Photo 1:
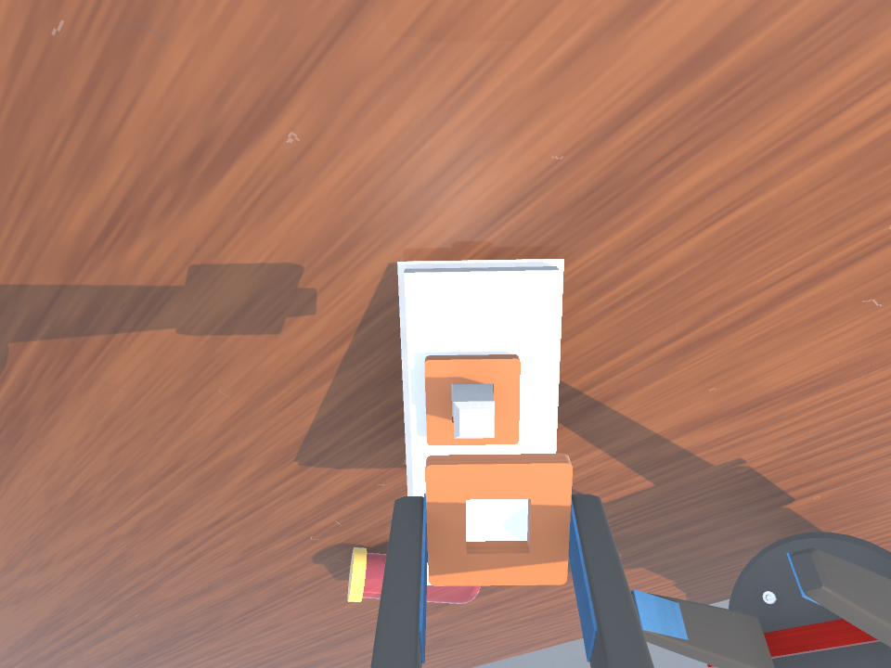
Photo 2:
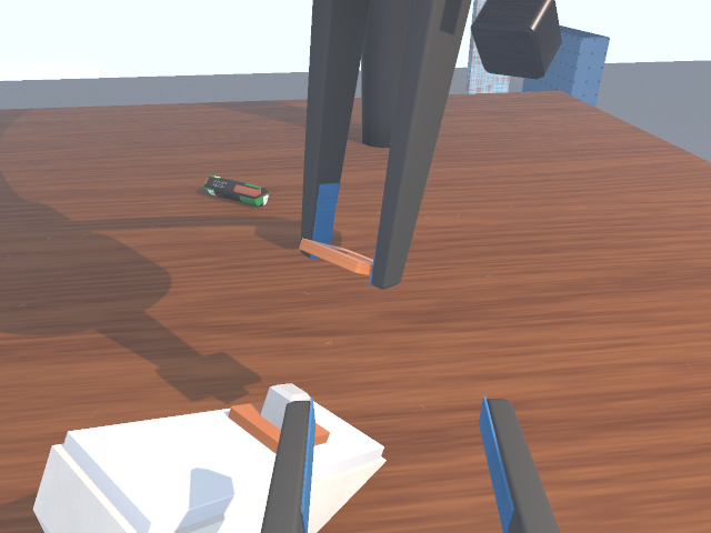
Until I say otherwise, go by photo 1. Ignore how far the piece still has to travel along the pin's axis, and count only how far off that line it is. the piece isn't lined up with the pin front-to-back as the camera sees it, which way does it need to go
back, away from the camera
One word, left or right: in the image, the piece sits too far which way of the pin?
right
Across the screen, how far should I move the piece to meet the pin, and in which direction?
3.4 mm to the left
